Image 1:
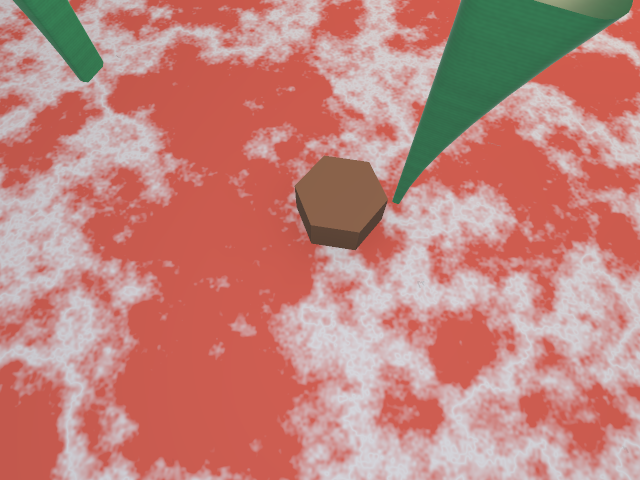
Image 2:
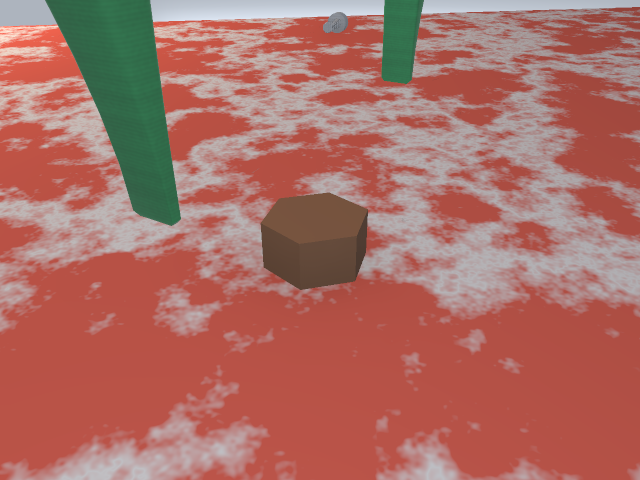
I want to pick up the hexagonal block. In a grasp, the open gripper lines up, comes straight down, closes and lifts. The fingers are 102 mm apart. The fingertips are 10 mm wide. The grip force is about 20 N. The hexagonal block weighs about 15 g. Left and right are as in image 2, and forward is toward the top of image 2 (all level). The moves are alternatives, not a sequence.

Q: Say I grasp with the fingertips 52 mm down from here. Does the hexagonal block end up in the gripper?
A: No

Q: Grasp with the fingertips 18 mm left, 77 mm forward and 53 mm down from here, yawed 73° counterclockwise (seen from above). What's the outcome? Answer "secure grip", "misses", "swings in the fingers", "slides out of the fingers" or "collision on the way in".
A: collision on the way in

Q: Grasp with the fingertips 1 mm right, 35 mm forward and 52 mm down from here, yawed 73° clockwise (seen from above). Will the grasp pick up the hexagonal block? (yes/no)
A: yes

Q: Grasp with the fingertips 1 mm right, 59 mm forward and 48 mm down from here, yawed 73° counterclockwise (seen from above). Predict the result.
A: A finger catches its edge, and pushes it aside.

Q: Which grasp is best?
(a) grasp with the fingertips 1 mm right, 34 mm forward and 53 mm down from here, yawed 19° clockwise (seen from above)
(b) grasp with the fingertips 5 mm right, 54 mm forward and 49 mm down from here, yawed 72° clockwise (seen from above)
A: (a)
